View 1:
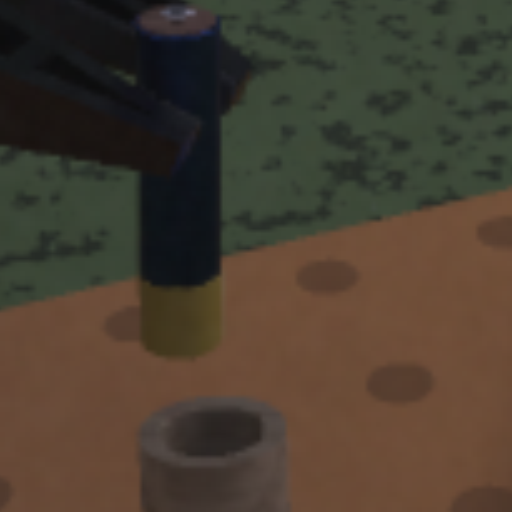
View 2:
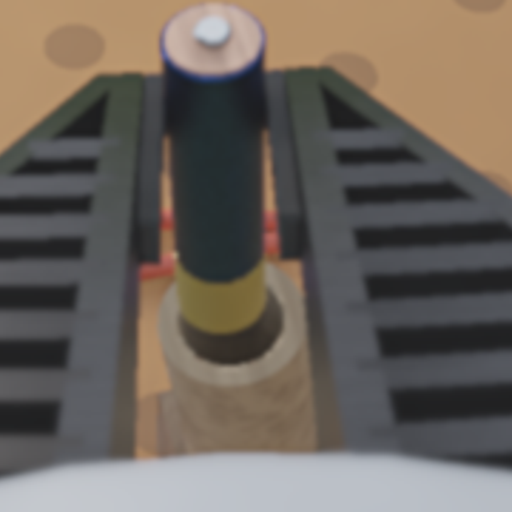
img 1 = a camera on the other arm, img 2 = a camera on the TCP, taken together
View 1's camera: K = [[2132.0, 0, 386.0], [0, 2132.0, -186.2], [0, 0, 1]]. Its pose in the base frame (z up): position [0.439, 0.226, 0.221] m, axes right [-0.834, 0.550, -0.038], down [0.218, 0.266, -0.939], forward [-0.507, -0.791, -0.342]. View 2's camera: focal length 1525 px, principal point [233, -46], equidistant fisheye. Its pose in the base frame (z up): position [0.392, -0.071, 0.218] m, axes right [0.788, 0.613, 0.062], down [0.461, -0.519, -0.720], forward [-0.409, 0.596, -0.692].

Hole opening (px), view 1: [212, 430]
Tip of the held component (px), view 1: [181, 340]
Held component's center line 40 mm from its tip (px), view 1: [177, 50]
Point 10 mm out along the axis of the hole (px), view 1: [209, 357]
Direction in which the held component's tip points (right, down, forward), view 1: [-0.02, 0.96, 0.28]
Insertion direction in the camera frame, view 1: [0.03, 0.98, 0.20]
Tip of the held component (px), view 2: [221, 298]
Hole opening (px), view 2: [231, 319]
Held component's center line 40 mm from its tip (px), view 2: [213, 66]
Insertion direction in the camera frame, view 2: [0.08, 0.69, 0.72]
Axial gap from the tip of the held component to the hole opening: 12 mm
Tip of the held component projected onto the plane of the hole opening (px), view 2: [229, 346]
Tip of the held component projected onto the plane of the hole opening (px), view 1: [185, 425]
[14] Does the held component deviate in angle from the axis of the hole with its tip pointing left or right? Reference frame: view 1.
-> Left
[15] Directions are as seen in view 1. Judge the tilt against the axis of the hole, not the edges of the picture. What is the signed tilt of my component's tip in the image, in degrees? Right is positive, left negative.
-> -2.0°
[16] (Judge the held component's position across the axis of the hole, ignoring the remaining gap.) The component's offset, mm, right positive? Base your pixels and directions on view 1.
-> -3 mm
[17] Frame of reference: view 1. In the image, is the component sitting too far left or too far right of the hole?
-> Left
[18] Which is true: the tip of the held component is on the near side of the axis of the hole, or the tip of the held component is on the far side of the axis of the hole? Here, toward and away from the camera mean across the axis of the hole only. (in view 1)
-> Far side
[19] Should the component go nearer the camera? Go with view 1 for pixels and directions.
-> Yes
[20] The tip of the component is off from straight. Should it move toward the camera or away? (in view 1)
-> toward
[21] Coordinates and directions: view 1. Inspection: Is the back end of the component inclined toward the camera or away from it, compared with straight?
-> The back end is inclined 5.2° toward the camera.
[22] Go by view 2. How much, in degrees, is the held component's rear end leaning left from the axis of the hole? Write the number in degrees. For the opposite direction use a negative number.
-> -4.4
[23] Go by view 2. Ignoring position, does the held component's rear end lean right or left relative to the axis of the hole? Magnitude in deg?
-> Right, 4.4 degrees
